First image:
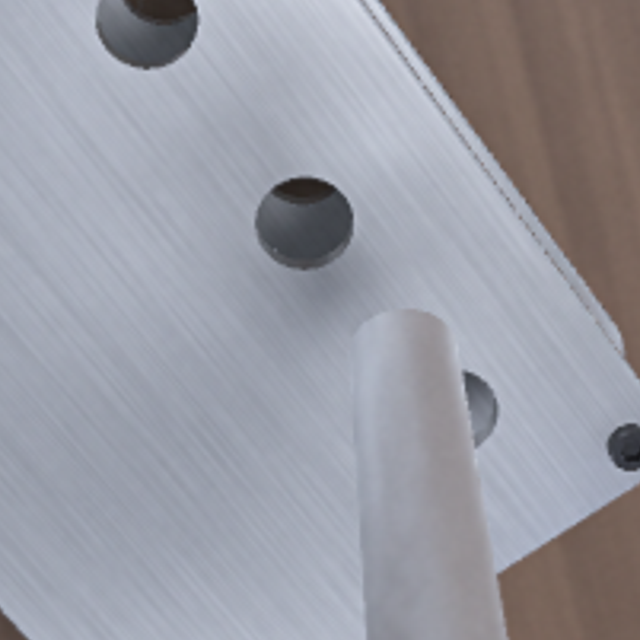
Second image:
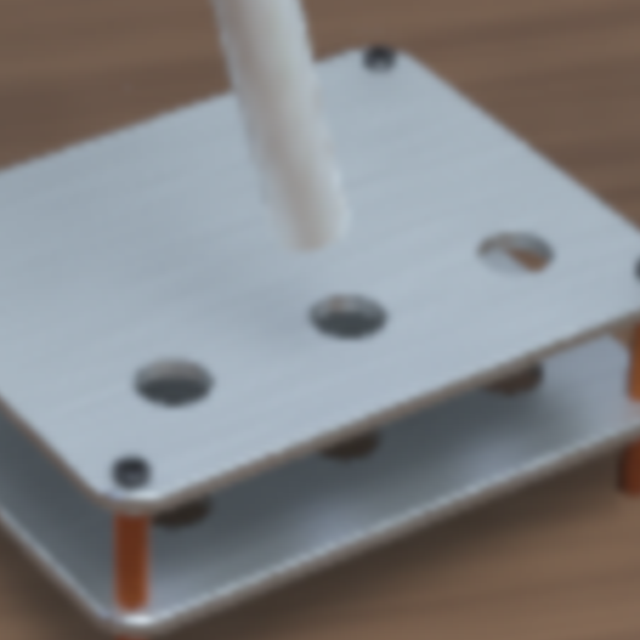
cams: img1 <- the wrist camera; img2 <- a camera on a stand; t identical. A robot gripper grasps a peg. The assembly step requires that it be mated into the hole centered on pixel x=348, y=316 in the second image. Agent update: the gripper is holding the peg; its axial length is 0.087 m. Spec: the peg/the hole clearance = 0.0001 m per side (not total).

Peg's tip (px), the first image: (403,353)
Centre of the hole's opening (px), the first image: (304,223)
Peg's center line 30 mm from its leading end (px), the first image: (429,579)
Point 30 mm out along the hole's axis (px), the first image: (308,336)
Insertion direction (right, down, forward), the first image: [-0.03, -0.24, 0.97]
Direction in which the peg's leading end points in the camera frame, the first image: [-0.03, -0.45, 0.89]
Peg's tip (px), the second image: (309,229)
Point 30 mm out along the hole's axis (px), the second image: (354,142)
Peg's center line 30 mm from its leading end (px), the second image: (266,47)
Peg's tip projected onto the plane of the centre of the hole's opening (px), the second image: (305,355)
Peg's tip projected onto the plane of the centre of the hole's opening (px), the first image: (388,270)

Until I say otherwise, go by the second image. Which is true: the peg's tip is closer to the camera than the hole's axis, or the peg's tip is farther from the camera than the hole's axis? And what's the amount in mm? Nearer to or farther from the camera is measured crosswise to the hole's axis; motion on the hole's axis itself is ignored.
Closer, 9.9 mm

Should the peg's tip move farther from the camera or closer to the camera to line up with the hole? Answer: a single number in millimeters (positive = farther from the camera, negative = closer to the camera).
+9.9

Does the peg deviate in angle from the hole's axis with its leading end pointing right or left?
Right

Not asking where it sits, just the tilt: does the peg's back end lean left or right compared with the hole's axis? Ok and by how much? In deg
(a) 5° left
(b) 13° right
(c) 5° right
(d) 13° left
d
